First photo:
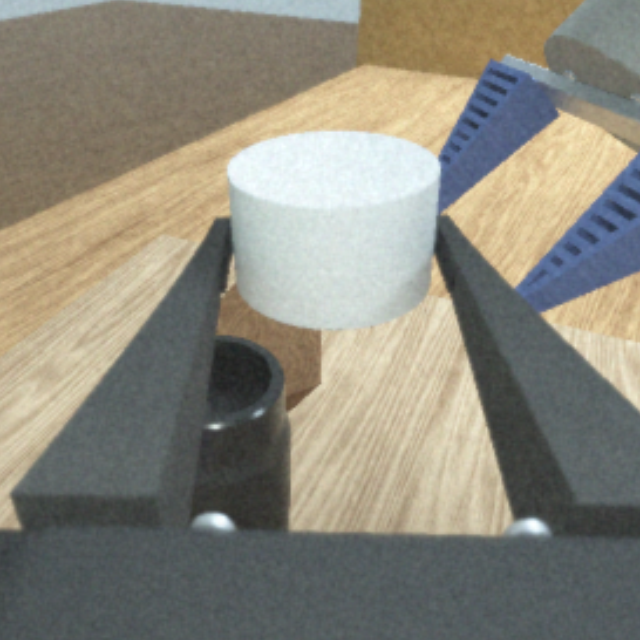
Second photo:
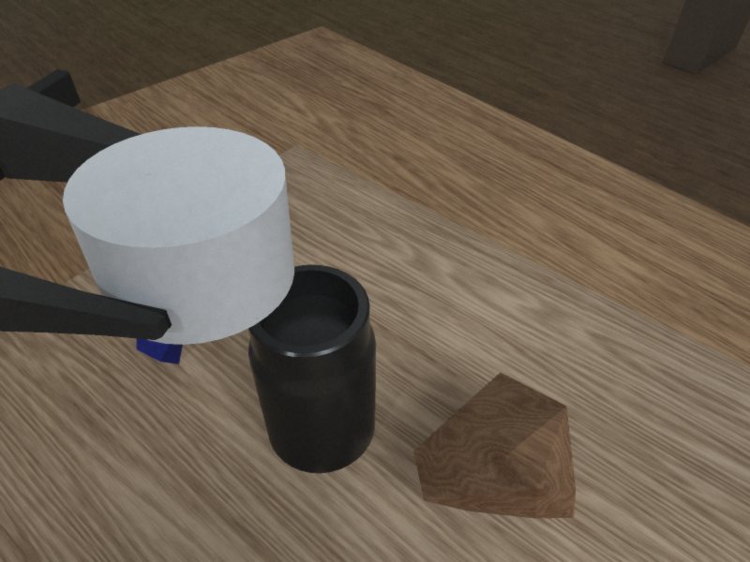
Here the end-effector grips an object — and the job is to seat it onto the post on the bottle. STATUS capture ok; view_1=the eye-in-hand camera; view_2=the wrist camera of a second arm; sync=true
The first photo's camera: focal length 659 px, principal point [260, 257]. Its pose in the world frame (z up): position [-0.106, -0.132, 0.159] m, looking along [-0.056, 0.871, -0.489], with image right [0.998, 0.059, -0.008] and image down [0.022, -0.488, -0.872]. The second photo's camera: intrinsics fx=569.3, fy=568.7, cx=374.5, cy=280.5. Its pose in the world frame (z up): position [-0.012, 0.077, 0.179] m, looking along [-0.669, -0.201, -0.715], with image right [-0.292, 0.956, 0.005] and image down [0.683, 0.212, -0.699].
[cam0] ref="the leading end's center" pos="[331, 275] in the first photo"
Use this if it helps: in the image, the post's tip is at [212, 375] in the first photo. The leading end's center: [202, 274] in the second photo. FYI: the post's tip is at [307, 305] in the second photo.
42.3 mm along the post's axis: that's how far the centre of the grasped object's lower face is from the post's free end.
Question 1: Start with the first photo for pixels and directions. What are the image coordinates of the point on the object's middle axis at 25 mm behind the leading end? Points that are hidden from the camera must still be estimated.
[332, 179]

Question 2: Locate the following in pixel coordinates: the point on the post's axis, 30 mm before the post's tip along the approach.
[208, 288]

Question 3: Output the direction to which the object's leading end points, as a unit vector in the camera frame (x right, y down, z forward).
[0.05, 0.88, 0.48]

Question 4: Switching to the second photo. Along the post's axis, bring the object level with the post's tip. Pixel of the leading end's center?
[231, 371]

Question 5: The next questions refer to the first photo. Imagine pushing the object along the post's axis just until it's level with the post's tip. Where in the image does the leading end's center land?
[324, 408]

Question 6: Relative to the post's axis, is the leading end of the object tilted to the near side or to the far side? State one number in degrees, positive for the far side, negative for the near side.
-1

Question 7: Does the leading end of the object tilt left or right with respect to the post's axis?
Right

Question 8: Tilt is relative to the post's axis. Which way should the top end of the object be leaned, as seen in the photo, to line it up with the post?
Right

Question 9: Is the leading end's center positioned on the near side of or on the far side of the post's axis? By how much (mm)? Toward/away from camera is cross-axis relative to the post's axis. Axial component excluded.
Near side, 14.0 mm

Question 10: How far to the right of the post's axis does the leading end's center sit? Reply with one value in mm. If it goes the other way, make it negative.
31.6

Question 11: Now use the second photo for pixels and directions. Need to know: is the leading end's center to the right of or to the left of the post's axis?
Left

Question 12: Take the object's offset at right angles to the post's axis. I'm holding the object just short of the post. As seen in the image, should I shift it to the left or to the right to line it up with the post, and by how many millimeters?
To the right, 27.9 mm
